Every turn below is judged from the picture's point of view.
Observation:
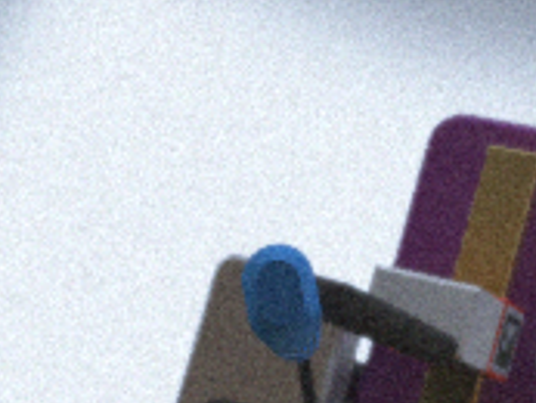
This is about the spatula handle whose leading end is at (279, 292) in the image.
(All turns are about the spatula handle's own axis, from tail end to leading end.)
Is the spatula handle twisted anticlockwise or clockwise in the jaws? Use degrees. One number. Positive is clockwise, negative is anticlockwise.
-26
